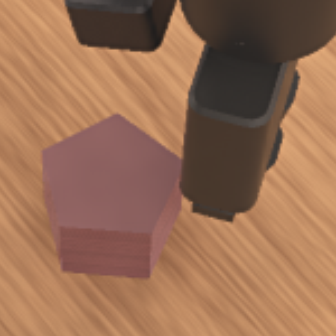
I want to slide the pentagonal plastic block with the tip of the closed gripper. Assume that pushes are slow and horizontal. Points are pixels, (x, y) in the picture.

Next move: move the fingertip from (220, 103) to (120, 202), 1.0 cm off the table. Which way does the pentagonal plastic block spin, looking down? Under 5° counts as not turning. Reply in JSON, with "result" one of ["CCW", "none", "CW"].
{"result": "none"}
